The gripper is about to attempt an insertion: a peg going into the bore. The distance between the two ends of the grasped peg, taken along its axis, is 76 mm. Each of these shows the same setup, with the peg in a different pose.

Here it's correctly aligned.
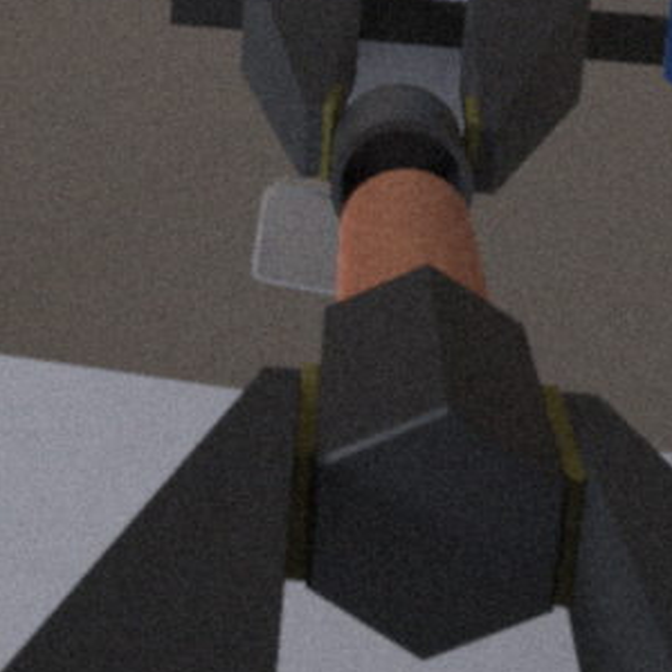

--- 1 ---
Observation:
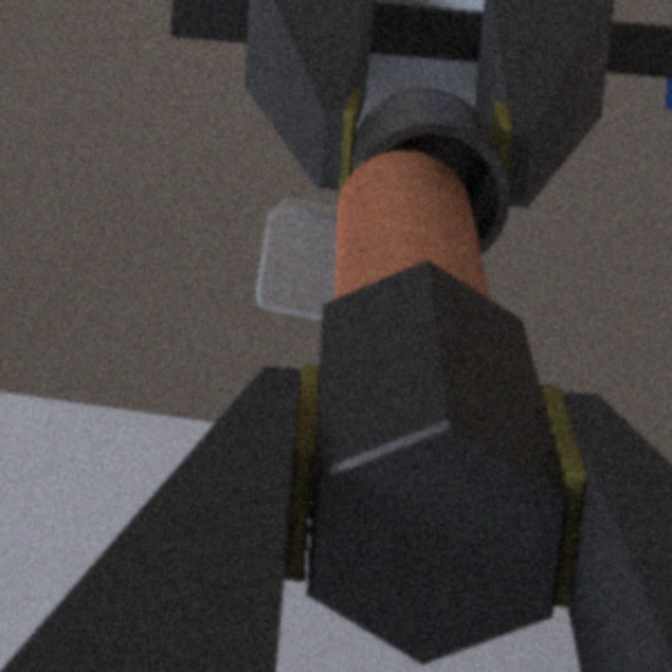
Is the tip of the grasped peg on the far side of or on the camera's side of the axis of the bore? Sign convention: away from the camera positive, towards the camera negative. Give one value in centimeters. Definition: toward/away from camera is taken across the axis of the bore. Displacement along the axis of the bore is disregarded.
0.0
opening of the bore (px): x=431, y=198
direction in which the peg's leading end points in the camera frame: [0.07, -0.26, 0.96]

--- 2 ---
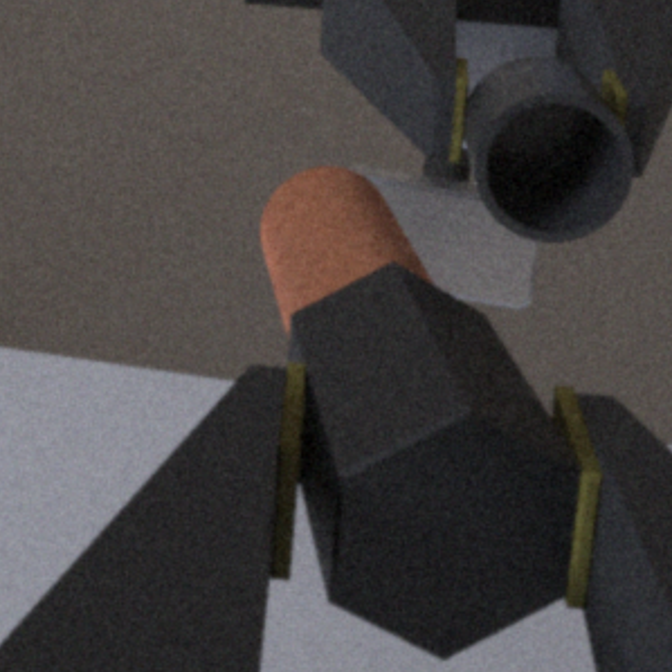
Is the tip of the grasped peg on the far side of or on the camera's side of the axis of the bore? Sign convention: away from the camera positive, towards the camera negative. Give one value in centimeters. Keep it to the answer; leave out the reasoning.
+0.2
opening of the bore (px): x=554, y=168
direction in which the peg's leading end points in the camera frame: [-0.12, -0.22, 0.97]

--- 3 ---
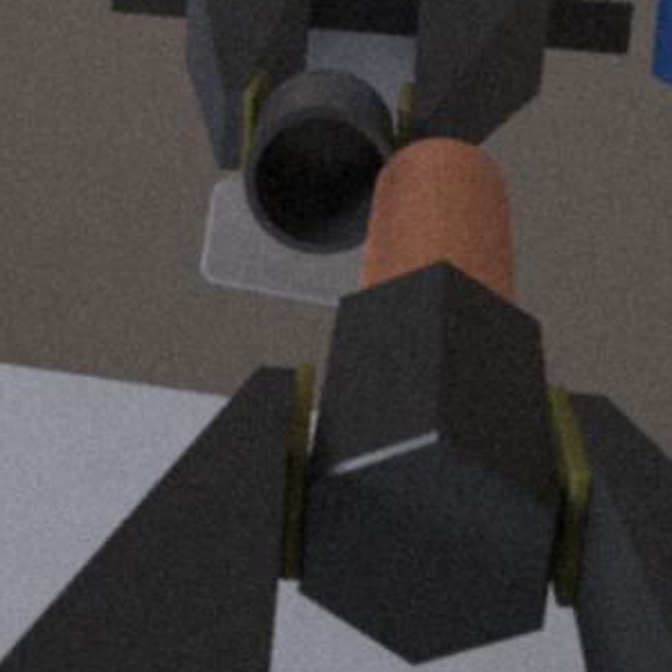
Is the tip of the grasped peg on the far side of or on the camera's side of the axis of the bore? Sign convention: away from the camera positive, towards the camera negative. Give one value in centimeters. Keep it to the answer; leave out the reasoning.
+0.2
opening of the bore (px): x=320, y=181
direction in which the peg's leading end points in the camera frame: [0.15, -0.30, 0.94]

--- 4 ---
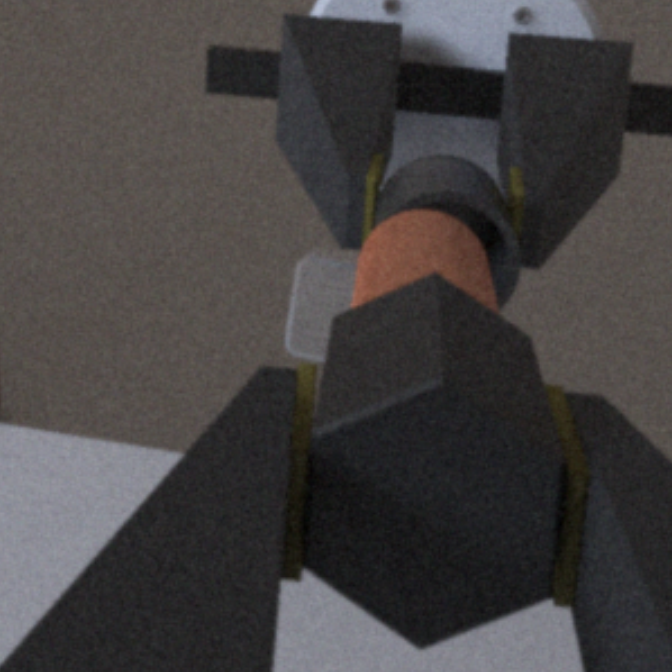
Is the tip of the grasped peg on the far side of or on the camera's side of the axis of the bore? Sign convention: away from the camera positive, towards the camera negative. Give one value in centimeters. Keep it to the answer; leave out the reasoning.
-0.3
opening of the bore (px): x=447, y=261
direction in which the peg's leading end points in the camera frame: [0.11, -0.09, 0.99]

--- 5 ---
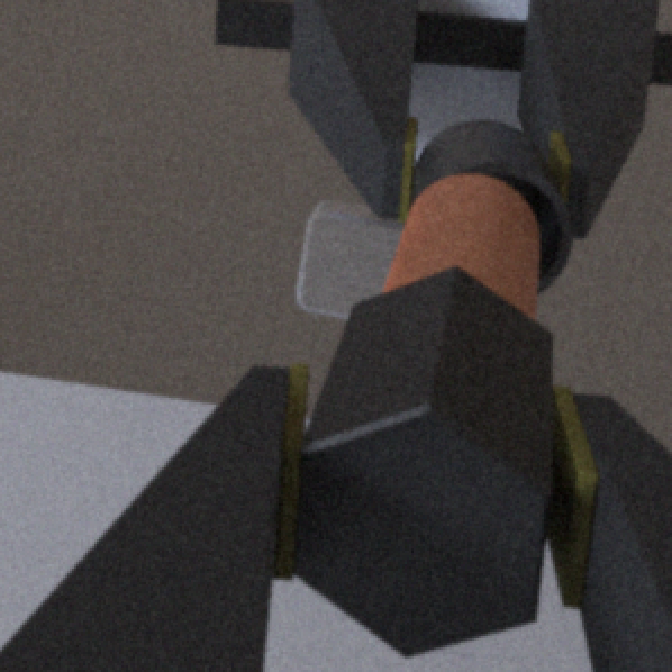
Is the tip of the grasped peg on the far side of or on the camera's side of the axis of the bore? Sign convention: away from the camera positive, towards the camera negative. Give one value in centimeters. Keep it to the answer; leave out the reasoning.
-0.3
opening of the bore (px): x=494, y=236
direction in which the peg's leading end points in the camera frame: [0.22, -0.20, 0.95]

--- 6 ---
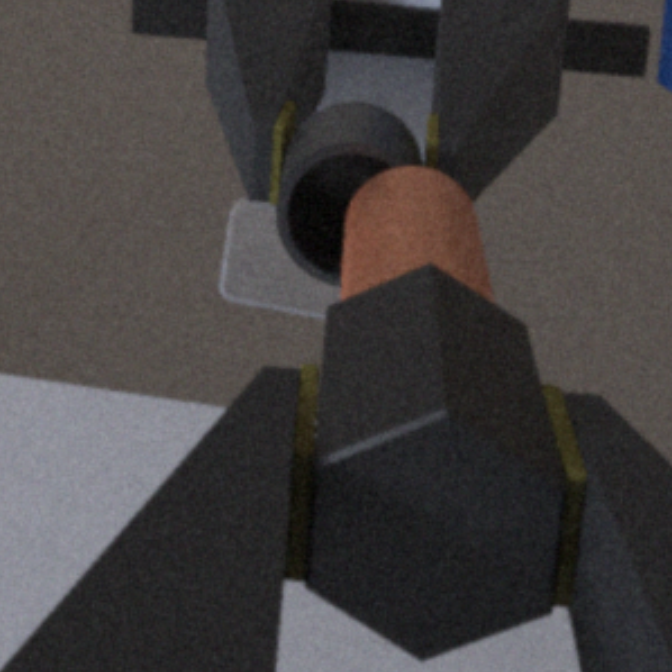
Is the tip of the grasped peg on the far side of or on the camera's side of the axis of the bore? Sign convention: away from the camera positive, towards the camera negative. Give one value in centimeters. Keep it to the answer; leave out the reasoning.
+0.1
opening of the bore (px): x=352, y=216
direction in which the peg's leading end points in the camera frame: [0.09, -0.22, 0.97]

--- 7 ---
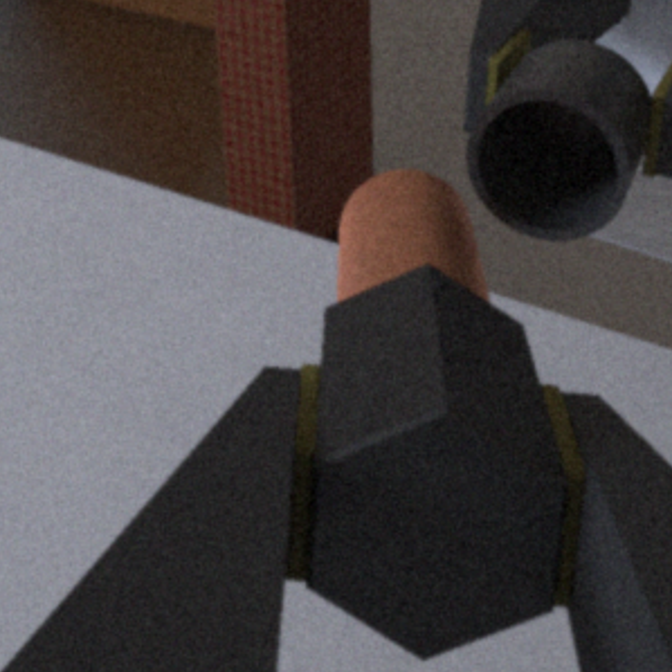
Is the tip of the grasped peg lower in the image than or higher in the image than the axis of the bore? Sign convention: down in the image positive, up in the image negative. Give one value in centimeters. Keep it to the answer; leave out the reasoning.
+1.2
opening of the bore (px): x=545, y=166
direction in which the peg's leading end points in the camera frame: [0.07, -0.21, 0.98]
